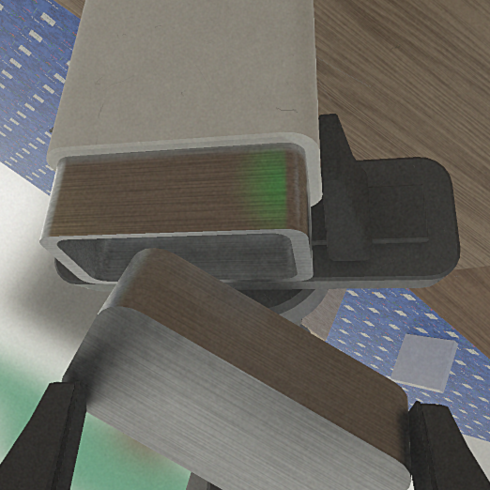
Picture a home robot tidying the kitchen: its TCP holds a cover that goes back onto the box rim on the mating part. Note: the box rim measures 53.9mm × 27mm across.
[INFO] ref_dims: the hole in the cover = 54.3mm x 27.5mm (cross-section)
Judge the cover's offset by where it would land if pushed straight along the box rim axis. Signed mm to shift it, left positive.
14.3 mm

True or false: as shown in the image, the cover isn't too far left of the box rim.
True

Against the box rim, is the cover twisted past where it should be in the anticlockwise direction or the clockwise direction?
clockwise

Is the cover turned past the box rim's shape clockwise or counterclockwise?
clockwise

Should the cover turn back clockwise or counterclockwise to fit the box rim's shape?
counterclockwise

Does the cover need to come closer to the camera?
Yes.

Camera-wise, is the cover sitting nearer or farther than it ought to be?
farther

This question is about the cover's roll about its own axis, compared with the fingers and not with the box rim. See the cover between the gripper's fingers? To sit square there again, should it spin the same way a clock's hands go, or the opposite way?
It should spin the opposite way to a clock's hands, by 25°.

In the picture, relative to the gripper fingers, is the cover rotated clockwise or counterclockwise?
It's rotated clockwise.

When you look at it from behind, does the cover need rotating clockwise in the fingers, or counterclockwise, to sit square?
counterclockwise

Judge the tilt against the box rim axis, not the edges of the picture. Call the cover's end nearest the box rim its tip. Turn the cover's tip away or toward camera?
toward

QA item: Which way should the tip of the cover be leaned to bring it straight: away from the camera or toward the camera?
The tip should be leaned 28° toward the camera.

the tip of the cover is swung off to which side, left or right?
right
